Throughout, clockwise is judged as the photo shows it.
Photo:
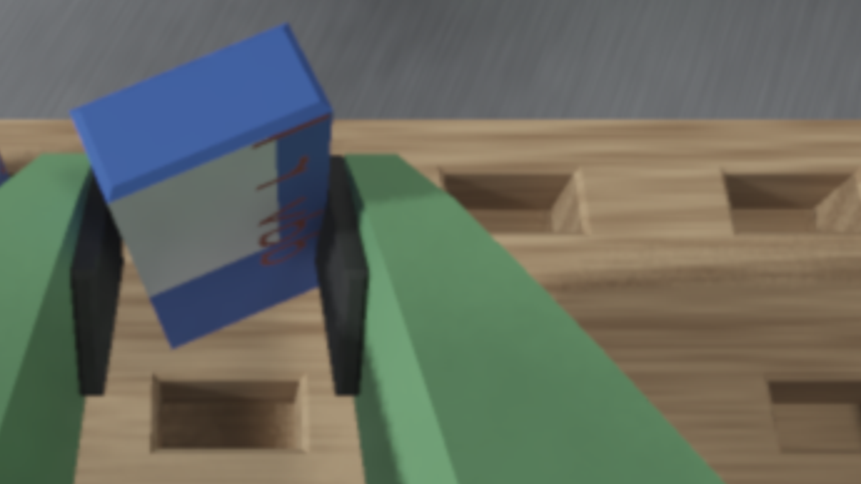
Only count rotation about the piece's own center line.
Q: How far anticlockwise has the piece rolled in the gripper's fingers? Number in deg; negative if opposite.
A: 23
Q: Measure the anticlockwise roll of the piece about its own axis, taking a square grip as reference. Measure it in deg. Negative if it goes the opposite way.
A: 23
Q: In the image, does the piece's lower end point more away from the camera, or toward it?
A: Away
